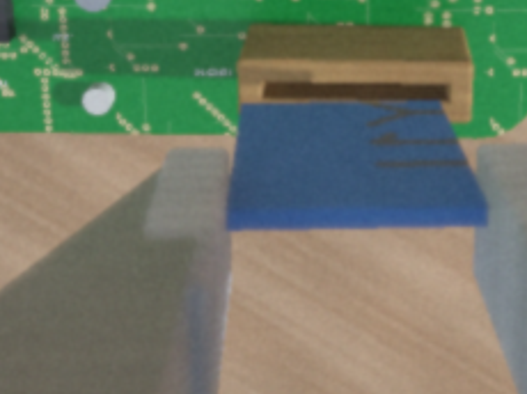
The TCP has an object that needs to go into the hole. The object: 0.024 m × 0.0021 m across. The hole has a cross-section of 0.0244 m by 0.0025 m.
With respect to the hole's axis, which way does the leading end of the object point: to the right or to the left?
left
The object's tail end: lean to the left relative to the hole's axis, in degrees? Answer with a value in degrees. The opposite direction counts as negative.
-4
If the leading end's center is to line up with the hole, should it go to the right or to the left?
right
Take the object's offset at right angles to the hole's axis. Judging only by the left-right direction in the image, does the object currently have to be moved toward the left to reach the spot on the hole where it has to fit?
No
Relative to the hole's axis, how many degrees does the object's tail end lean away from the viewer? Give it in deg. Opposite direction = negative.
-7
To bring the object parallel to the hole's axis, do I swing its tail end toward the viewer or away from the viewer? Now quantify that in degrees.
away, 7°
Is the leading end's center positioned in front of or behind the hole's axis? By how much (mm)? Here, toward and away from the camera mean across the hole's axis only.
in front, 1 mm
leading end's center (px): (340, 109)
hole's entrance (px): (354, 92)
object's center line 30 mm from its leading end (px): (356, 210)
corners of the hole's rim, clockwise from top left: (260, 82), (449, 84), (448, 102), (260, 99)
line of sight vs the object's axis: 18°
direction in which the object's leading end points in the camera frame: [-0.04, -0.18, 0.98]
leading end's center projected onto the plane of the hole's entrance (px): (342, 82)
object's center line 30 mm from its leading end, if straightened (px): (333, 242)
